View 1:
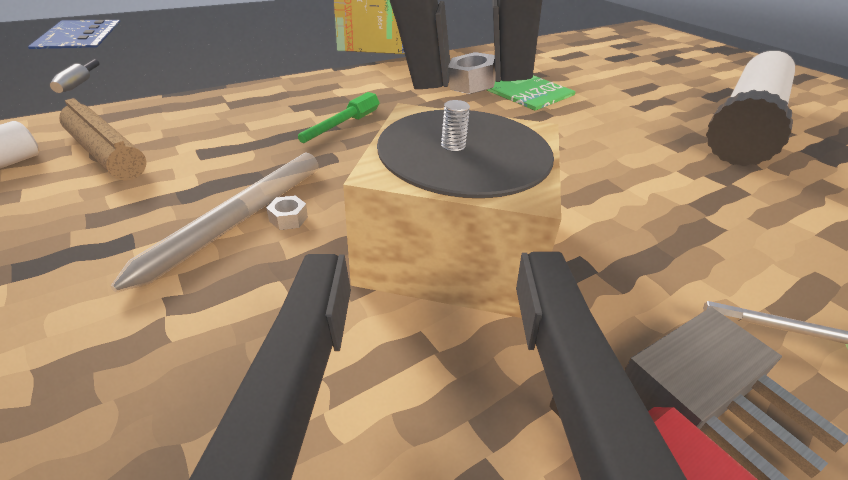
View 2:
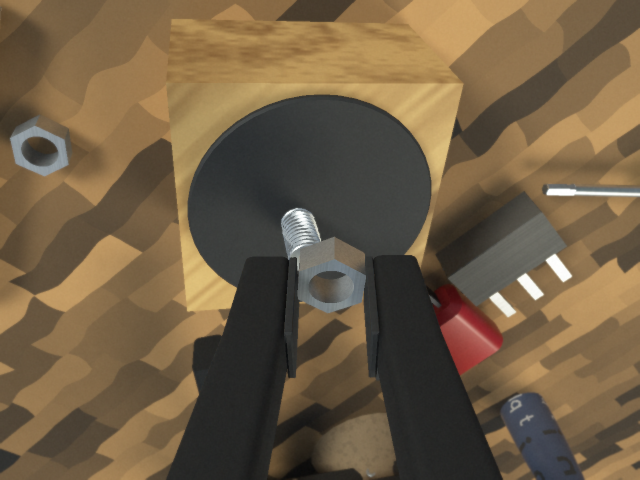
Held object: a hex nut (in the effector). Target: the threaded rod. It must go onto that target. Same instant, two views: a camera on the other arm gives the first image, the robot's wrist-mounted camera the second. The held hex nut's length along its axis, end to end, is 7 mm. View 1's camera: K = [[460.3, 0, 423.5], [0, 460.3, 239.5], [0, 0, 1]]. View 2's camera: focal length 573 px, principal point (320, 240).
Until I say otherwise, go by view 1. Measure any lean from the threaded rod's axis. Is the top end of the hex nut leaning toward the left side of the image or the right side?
Left side
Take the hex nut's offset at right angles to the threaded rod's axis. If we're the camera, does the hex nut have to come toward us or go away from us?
toward us
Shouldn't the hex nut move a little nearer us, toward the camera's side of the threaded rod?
Yes
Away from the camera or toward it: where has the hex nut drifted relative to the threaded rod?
Away from it
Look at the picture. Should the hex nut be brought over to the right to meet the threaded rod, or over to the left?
left
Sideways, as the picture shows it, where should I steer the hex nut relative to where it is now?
Further left
